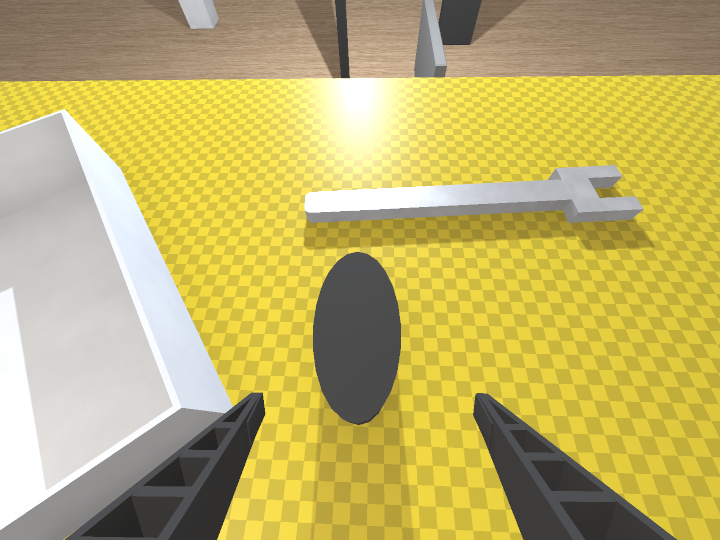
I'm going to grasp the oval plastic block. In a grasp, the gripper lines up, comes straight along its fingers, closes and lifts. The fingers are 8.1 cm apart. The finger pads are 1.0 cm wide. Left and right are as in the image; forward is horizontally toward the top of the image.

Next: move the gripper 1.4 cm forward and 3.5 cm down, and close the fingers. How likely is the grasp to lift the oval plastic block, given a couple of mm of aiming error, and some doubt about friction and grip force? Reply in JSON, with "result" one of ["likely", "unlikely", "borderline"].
{"result": "borderline"}
